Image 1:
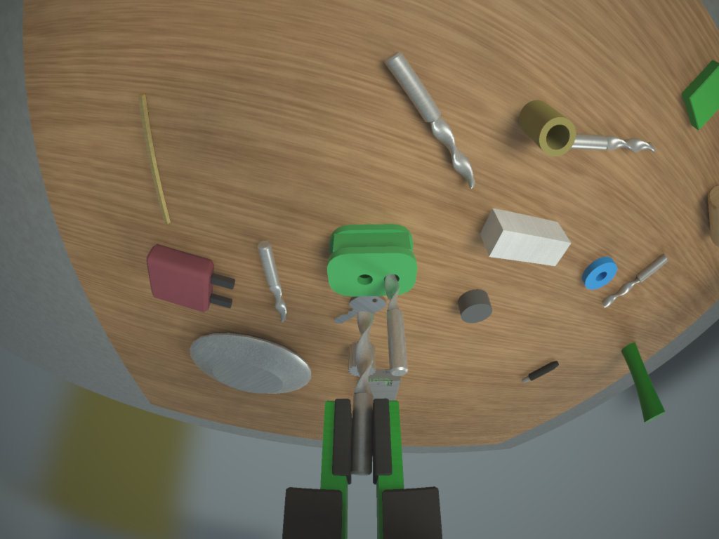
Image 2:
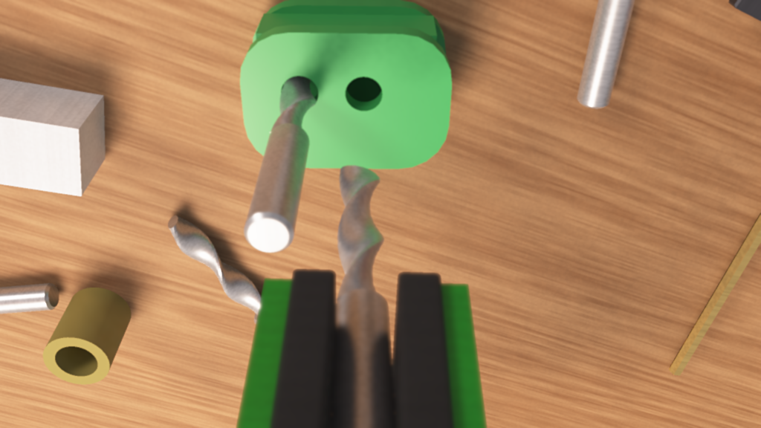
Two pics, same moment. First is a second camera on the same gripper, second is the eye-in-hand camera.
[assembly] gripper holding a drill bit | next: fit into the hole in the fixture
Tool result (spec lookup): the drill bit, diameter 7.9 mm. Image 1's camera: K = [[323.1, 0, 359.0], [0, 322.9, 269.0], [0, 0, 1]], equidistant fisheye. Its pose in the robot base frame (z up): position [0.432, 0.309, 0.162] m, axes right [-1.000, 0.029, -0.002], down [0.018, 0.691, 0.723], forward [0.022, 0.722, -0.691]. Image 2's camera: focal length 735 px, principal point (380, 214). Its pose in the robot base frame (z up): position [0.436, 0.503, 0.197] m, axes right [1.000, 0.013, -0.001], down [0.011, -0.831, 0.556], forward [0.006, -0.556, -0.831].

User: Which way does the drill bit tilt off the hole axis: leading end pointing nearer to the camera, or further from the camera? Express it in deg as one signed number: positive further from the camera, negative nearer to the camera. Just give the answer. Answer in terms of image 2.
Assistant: 1
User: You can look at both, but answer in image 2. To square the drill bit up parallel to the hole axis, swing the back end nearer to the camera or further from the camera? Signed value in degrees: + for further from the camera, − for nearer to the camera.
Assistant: 1
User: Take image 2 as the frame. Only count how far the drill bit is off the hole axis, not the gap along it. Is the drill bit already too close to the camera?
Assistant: No
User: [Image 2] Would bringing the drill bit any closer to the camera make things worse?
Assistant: No
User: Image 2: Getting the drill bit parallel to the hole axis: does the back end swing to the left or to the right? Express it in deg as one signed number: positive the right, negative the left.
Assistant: -2
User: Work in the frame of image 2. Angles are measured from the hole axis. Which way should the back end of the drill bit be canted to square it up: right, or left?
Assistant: It should be canted left.
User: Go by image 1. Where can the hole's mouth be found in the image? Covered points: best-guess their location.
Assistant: (364, 279)
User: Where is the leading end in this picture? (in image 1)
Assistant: (365, 313)
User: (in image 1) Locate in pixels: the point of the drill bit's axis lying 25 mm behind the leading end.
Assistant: (364, 362)
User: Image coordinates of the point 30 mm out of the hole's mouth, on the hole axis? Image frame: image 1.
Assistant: (365, 327)
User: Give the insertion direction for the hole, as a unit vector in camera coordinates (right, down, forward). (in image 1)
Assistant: [0.00, -0.72, 0.69]
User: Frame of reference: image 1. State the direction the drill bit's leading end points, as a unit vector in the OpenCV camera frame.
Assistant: [0.03, -0.73, 0.68]
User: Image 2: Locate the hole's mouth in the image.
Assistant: (363, 94)
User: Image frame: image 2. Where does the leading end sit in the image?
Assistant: (359, 174)
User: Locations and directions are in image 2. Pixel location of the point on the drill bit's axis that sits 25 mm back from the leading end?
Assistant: (361, 249)
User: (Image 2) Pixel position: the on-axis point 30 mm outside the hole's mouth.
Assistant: (360, 162)
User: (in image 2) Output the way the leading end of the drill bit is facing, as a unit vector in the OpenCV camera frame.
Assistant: [-0.03, -0.54, 0.84]
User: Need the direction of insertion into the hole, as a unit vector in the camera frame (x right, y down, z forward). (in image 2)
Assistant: [0.00, -0.56, 0.83]
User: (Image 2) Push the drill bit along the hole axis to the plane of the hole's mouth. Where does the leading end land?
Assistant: (362, 115)
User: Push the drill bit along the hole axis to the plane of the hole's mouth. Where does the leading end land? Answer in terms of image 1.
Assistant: (365, 273)
